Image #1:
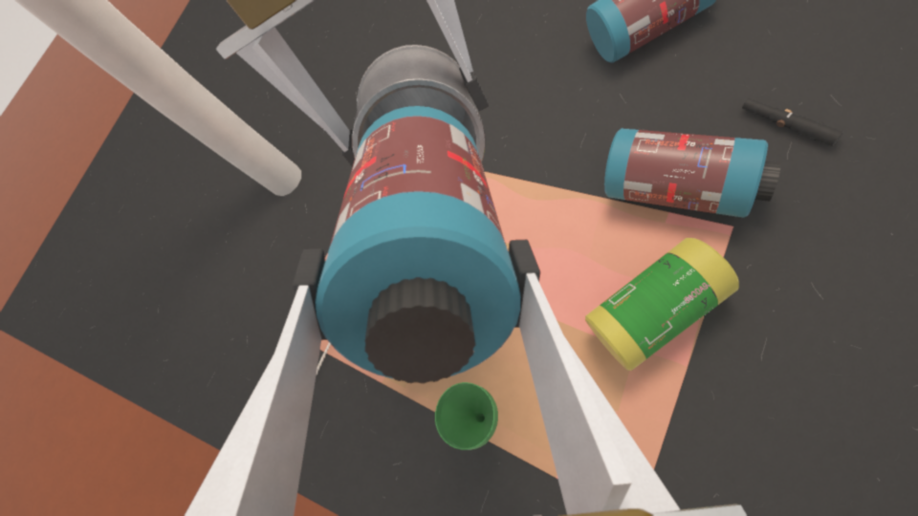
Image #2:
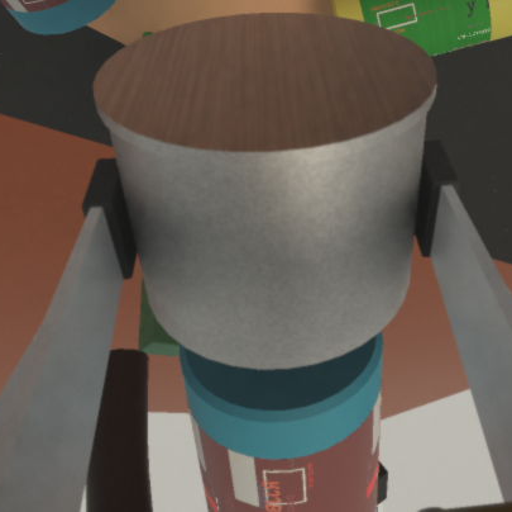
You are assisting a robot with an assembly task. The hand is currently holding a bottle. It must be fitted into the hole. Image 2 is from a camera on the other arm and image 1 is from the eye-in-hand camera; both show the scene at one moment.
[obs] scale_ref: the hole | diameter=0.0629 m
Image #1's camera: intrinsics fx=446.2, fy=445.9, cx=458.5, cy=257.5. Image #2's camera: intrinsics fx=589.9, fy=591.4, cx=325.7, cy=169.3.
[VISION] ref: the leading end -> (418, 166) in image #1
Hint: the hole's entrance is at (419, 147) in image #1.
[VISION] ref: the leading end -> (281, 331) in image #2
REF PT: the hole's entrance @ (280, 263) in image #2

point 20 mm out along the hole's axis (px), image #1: (421, 163)
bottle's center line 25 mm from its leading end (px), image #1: (418, 188)
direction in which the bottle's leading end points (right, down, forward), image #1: [-0.08, -0.57, 0.82]
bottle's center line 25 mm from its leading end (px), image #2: (285, 389)
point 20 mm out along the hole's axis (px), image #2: (282, 313)
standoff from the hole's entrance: 25.4 mm
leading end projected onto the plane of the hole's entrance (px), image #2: (277, 268)
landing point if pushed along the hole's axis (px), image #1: (417, 144)
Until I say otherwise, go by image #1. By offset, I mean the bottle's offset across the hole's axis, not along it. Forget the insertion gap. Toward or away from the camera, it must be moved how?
Away from the camera
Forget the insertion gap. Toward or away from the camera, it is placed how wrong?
Too much toward the camera
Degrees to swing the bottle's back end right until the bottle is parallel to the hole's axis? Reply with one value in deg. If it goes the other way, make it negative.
1
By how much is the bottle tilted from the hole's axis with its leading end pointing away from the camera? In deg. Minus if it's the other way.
4
